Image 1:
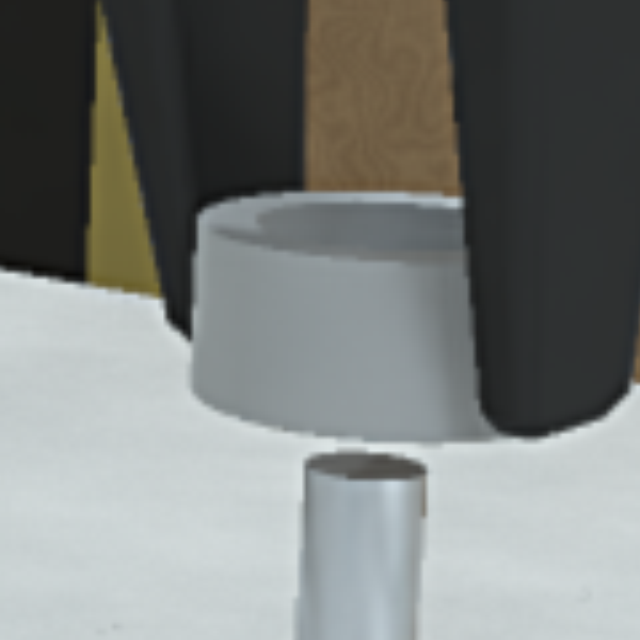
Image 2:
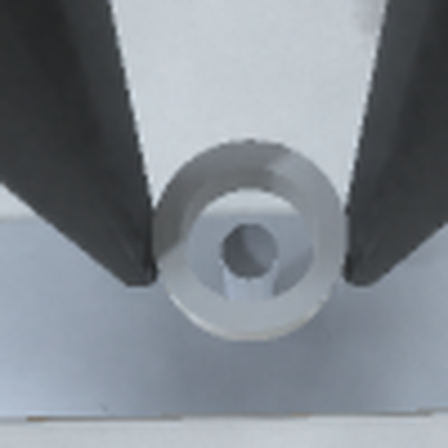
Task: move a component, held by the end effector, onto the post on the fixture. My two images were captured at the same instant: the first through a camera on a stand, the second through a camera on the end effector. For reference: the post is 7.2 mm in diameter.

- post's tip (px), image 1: [366, 466]
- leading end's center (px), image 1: [379, 400]
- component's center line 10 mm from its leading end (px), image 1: [389, 240]
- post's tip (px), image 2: [249, 251]
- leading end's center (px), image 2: [249, 251]
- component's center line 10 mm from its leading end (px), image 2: [249, 235]
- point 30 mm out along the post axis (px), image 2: [249, 195]
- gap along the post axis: 4.1 mm
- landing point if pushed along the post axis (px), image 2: [249, 257]
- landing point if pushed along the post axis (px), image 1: [376, 464]
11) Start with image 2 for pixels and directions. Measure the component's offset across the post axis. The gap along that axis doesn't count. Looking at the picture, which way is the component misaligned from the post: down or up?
Down
